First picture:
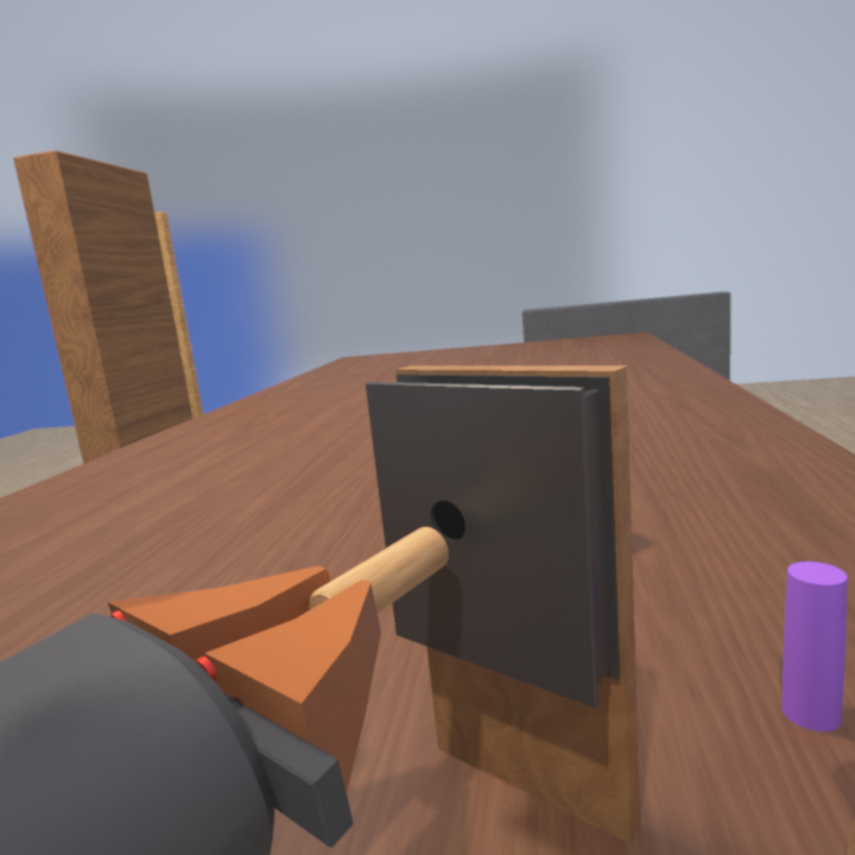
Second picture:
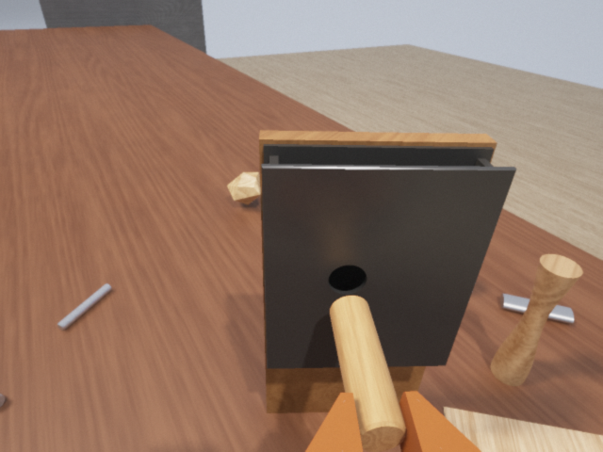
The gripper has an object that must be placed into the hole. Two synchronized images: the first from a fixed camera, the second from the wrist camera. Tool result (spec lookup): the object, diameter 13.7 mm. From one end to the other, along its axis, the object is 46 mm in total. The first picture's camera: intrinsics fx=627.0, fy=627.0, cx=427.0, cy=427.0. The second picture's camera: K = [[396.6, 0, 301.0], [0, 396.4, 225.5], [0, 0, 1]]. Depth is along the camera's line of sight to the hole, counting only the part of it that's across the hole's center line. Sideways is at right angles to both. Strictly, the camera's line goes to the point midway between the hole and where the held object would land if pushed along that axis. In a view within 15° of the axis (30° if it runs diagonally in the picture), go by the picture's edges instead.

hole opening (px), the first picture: [447, 521]
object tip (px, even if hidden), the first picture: [432, 547]
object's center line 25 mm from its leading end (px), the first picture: [379, 581]
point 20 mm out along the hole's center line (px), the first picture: [407, 544]
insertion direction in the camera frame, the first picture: [0.62, -0.23, 0.75]
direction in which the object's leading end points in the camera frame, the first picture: [0.59, -0.24, 0.77]
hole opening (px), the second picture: [347, 280]
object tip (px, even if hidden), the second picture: [348, 308]
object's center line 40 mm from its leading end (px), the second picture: [375, 416]
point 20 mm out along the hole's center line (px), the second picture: [356, 321]
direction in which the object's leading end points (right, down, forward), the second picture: [-0.08, -0.55, 0.83]
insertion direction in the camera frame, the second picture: [-0.04, -0.55, 0.83]
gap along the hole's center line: 9 mm
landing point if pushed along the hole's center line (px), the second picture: [345, 291]
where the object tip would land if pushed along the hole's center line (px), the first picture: [448, 537]

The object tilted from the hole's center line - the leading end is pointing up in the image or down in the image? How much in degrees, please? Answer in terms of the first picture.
up, 1.2°

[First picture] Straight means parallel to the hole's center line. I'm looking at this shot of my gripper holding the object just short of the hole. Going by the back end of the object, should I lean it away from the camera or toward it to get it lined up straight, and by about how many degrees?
Away from the camera, 1.9°

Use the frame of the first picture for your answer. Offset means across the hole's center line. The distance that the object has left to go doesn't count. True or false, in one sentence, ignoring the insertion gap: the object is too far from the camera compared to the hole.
True, it is too far from the camera.

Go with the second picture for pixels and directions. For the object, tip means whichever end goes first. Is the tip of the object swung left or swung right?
It's swung left.

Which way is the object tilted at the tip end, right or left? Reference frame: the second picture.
Left
